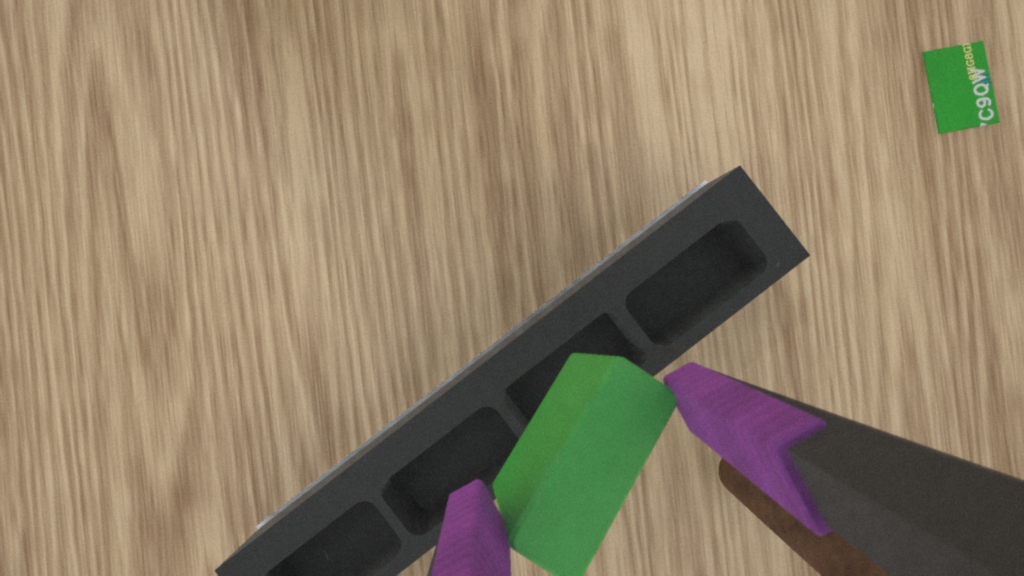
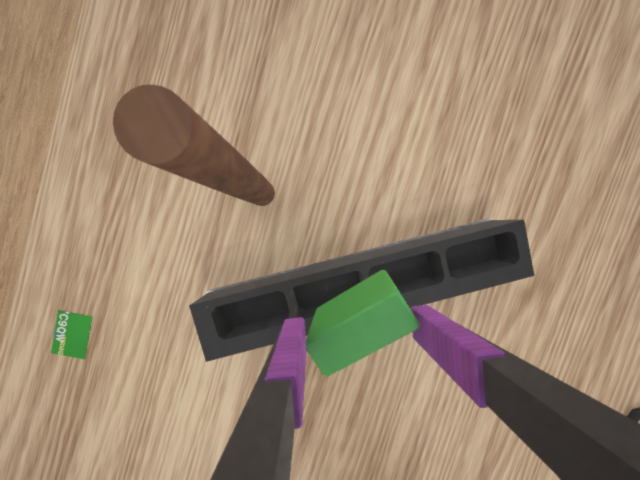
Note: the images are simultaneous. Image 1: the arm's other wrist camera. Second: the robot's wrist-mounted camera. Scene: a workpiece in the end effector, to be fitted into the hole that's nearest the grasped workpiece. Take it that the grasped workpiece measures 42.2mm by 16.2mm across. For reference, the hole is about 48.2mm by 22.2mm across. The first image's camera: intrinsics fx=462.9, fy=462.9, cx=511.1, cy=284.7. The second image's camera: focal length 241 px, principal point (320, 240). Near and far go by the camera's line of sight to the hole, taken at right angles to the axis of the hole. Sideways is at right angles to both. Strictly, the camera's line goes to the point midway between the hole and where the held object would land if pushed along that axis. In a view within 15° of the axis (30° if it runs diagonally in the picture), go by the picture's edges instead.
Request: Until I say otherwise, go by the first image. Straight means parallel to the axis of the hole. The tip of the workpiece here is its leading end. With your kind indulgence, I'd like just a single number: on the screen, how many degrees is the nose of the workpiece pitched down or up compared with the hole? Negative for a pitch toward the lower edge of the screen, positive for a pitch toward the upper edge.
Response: -6°
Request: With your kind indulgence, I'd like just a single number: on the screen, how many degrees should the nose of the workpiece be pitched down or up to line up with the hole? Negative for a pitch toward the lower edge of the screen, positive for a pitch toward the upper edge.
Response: +6°
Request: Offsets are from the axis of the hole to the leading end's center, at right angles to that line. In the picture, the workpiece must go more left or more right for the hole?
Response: More right
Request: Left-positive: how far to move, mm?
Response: -8.8 mm
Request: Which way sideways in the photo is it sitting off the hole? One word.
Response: left
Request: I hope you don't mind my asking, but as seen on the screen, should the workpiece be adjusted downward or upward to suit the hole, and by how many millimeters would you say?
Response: Upward, 9.6 mm
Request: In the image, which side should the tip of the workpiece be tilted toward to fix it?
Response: Right
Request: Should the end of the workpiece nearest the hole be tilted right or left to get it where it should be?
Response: right
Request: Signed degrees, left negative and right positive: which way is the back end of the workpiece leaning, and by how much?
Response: +7°
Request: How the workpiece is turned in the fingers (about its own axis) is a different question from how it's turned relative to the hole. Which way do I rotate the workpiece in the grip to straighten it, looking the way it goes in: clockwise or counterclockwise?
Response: clockwise
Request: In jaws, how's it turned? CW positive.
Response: -28°
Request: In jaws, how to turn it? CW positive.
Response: +28°
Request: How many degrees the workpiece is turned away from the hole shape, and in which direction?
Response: 19° counterclockwise
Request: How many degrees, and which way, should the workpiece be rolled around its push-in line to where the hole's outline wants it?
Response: 19° clockwise.
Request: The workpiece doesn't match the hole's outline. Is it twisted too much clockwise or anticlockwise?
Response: anticlockwise
